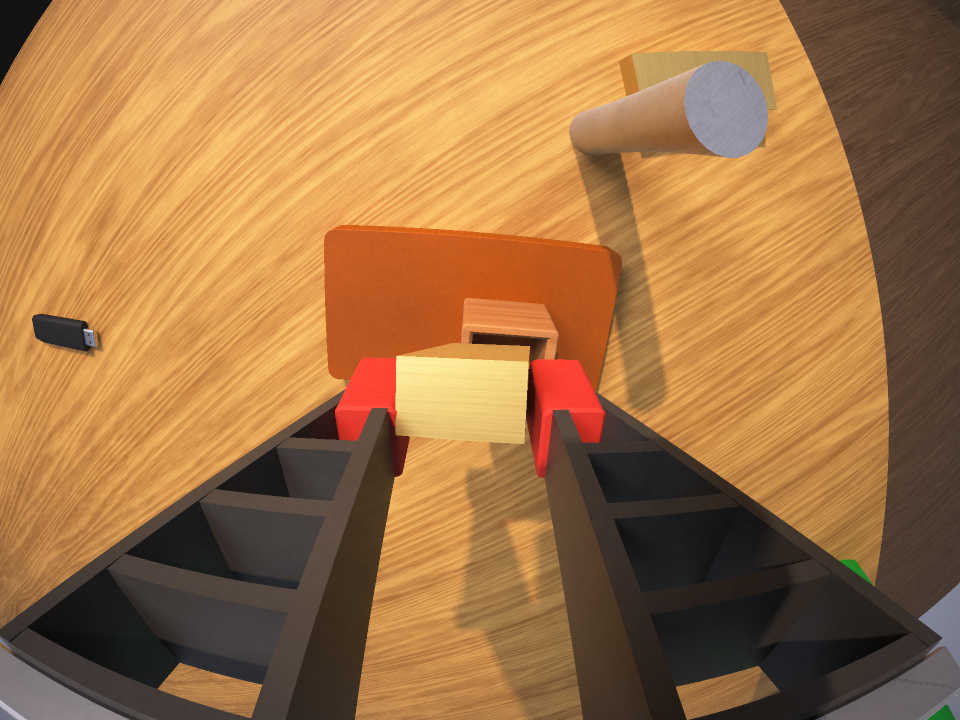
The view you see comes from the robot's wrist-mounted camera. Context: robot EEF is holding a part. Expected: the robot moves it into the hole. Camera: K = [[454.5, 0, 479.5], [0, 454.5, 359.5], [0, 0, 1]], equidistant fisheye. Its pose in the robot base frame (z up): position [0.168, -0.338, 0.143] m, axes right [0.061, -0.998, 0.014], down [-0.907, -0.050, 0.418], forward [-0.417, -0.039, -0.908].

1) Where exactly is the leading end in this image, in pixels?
(490, 368)
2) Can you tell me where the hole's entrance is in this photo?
(508, 359)
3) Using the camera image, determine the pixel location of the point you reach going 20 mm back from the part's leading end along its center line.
(481, 377)
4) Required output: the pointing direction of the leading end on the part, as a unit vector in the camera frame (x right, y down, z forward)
[0.11, -0.08, 0.99]
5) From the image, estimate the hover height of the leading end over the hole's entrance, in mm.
6
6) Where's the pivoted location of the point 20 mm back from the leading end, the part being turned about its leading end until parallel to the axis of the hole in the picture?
(493, 409)
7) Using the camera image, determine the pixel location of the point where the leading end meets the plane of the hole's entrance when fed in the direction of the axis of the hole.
(489, 358)
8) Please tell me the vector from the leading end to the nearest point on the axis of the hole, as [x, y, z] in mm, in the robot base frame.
[-0.1, -4.9, 0.0]
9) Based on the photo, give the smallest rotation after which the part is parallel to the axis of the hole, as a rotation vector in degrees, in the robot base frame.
[9, -20, 0]
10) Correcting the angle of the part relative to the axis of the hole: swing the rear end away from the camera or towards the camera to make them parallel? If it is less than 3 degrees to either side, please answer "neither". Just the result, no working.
Away
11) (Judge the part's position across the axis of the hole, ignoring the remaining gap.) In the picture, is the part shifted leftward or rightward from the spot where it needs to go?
It's shifted leftward.
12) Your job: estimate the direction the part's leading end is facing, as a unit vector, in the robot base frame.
[-0.34, -0.15, -0.93]
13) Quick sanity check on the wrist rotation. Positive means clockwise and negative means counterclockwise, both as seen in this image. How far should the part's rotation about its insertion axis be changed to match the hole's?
4°
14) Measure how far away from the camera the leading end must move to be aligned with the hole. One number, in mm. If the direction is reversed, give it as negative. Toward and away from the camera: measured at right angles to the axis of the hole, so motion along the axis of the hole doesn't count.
1
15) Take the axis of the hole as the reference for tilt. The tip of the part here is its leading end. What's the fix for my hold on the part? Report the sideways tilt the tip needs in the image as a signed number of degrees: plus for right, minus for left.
-5°
